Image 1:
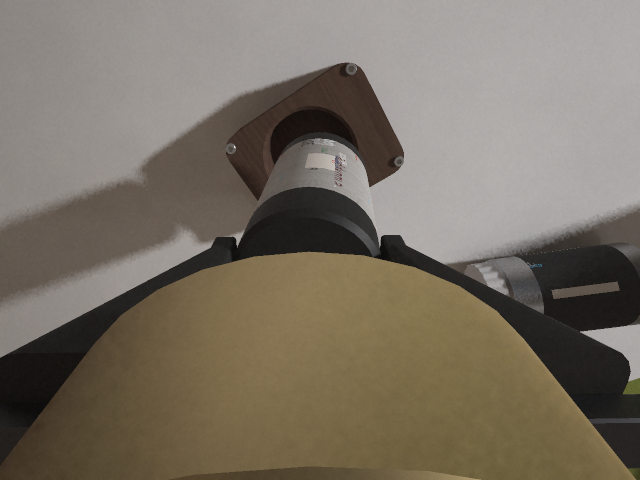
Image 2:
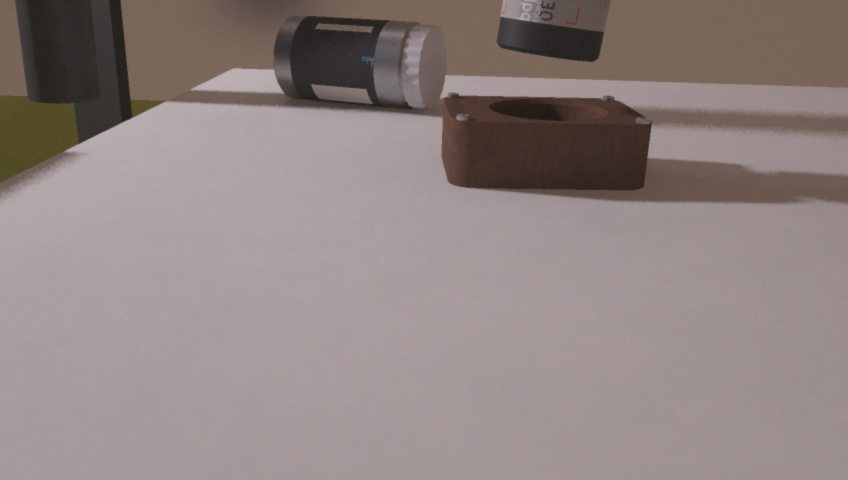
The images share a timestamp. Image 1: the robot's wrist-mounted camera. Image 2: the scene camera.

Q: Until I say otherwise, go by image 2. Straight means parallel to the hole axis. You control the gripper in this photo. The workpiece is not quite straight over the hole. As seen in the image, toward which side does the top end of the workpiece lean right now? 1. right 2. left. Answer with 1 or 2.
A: 1
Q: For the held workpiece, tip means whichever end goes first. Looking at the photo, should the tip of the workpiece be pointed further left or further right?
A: It should be pointed further right.
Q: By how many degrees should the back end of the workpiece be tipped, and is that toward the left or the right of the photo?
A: 6°, toward the left.
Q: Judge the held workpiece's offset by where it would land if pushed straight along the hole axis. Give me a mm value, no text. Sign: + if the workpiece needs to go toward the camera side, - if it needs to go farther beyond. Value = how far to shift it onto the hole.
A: 7
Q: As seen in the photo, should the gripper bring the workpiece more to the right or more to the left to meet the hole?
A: It should bring it more to the right.
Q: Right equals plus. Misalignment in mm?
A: -3 mm
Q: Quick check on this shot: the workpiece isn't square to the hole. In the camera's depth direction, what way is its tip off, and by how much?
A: Toward the camera, 3°
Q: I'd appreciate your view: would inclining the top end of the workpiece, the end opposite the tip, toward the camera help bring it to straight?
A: Yes
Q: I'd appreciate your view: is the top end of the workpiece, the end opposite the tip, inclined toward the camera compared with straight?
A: No
